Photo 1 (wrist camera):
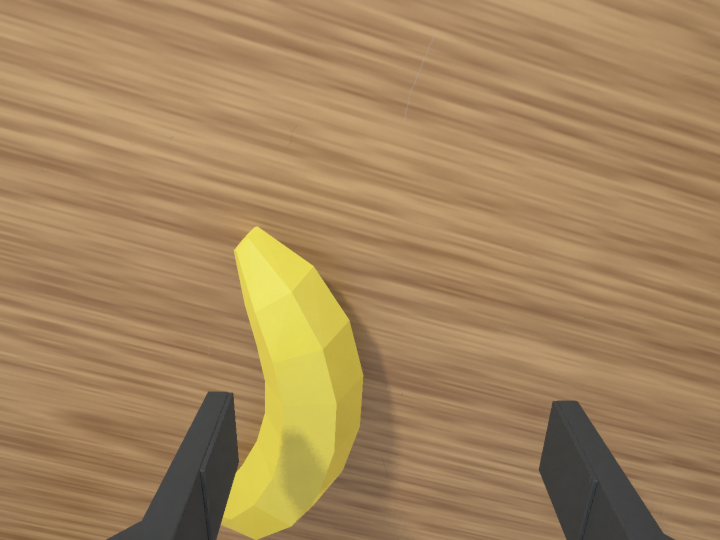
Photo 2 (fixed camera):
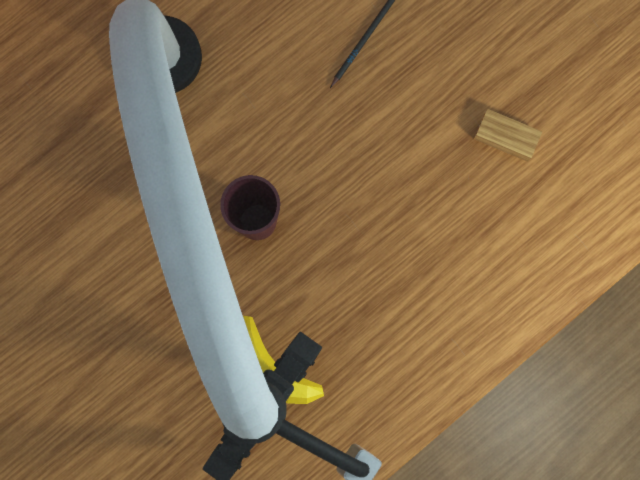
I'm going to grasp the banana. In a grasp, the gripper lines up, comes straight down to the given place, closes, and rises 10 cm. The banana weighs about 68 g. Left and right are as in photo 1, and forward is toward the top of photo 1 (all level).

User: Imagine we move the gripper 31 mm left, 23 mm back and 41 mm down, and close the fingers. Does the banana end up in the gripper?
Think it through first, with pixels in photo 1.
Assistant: Open fingertips: [180, 403] and [414, 409]
Their height above the table: 8 mm
Way in: clear.
The fingers overlap it by 21 mm from their tips.
Width at the pads: 36 mm
Once gripped, the pads press on it about 5° from head-on.
Weight: about 68 g
Center of mass: [292, 414], 6 mm horizontally from the middle of where it's gripped
The pads can hold that.
Answer: Yes

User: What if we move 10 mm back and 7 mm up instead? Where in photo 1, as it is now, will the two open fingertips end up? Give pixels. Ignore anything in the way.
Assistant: [234, 473] and [547, 481]

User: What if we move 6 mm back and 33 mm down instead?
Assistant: [259, 374] and [512, 381]

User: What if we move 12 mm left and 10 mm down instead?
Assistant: [200, 405] and [491, 412]

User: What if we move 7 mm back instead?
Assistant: [238, 448] and [541, 456]

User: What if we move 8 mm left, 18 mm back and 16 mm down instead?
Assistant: [226, 439] and [495, 446]

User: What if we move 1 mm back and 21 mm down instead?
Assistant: [252, 384] and [524, 391]
